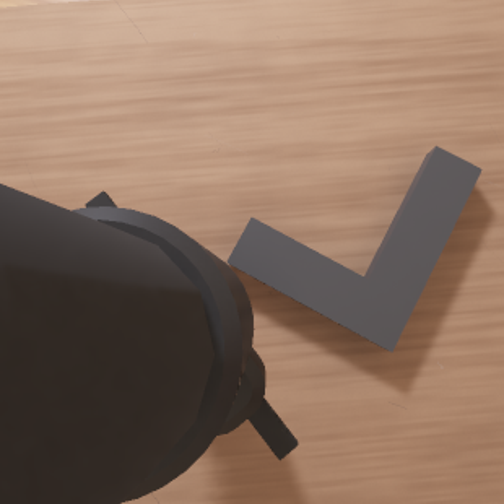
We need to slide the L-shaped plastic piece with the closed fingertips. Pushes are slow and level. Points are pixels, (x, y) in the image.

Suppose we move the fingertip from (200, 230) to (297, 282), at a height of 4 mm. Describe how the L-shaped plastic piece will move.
It slides, and turns counterclockwise by about 20° (seen from above).
